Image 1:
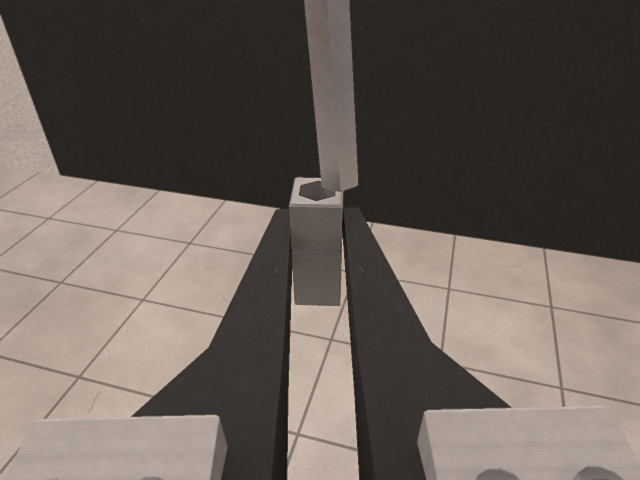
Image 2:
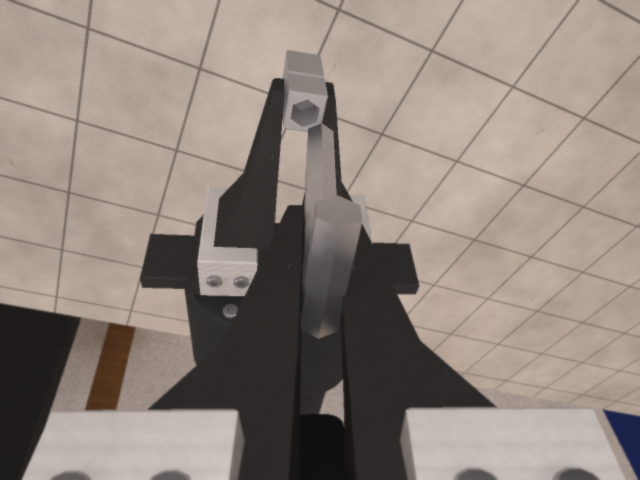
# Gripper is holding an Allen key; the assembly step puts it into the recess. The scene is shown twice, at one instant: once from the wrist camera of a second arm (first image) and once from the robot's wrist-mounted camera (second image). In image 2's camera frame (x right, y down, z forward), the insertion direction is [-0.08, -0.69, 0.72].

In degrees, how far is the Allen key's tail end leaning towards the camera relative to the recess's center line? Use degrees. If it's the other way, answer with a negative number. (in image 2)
3

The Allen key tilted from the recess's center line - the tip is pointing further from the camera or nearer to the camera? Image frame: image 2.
further

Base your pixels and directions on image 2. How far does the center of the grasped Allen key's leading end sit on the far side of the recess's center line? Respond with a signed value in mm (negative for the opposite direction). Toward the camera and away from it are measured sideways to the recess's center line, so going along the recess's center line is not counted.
4.3

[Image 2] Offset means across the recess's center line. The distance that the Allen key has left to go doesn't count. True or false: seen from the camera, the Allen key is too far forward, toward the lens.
False

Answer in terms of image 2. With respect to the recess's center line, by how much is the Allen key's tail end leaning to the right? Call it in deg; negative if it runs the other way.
-4

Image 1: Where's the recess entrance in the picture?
[317, 190]

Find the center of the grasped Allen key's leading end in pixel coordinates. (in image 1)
[339, 183]

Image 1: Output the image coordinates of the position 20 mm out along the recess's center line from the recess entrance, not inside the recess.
[315, 74]

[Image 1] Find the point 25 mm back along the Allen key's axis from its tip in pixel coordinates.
[327, 19]

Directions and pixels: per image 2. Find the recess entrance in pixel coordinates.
[305, 113]

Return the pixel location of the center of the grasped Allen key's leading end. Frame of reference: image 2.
[319, 135]

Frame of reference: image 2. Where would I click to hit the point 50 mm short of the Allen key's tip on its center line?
[321, 293]

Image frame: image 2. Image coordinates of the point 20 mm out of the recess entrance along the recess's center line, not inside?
[310, 163]

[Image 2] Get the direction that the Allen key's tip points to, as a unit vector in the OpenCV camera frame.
[0.00, -0.65, 0.76]

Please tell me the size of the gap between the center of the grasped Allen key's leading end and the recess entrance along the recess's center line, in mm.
3.3 mm

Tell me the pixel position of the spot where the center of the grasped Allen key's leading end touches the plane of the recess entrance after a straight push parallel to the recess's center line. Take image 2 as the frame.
[318, 128]

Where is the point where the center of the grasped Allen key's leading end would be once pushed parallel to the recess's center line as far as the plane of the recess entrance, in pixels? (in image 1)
[339, 200]

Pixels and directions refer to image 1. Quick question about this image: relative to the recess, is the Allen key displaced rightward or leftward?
It's displaced rightward.

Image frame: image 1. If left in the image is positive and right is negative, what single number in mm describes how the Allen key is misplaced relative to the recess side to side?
-3.8 mm
